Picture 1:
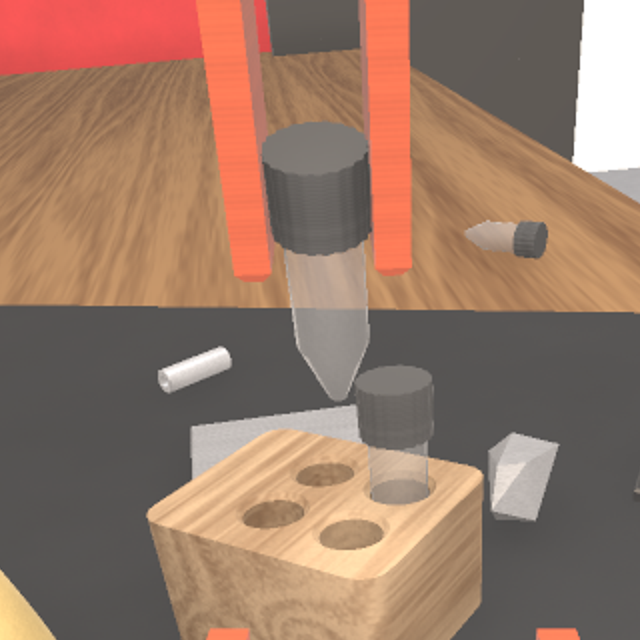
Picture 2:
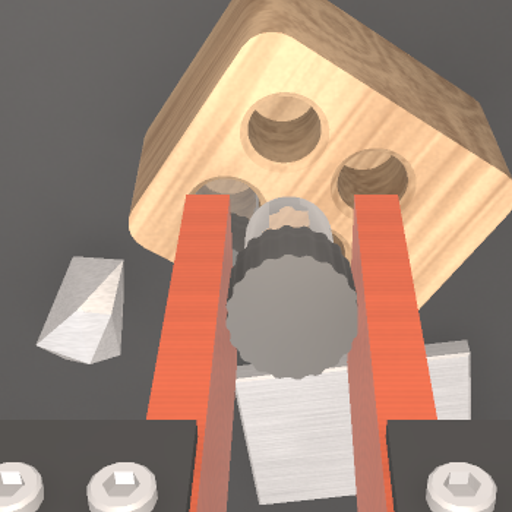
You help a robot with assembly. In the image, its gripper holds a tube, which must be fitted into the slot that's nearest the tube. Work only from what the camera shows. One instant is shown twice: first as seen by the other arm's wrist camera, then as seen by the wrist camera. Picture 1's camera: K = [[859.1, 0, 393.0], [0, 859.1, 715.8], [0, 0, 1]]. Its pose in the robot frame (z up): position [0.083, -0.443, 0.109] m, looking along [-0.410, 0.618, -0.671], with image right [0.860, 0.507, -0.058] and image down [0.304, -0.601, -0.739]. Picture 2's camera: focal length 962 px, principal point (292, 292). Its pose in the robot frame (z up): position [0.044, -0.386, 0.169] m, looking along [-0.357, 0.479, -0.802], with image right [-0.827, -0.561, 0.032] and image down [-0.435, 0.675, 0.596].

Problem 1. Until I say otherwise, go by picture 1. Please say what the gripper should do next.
Swing the tube's tail end 16° away from the camera, pivoting on its tip. Then slide it straight in.
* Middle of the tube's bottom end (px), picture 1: (338, 395)
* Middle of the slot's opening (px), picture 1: (350, 529)
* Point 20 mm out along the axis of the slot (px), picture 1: (339, 424)
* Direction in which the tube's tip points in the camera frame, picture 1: [0.03, 0.53, 0.84]
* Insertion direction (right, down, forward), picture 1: [0.06, 0.74, 0.67]
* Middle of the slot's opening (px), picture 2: (284, 133)
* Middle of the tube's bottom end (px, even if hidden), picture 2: (287, 216)
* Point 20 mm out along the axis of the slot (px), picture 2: (288, 198)
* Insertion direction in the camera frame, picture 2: [-0.03, -0.60, 0.80]
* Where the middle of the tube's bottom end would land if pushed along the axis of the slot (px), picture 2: (283, 133)
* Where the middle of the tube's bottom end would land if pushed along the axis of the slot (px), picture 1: (351, 529)
